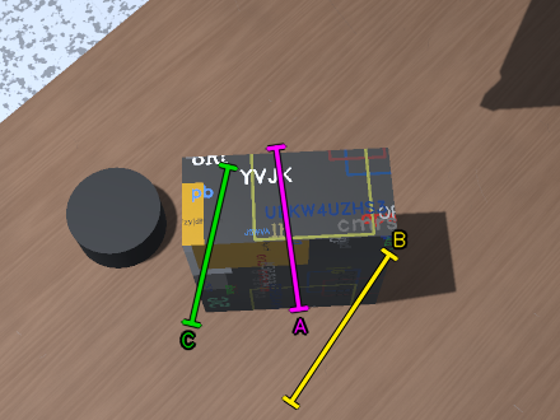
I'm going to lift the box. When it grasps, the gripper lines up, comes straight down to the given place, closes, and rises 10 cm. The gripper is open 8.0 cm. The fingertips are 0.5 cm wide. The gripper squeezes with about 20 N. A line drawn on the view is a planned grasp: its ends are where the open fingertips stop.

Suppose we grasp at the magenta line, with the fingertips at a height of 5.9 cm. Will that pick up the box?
Yes
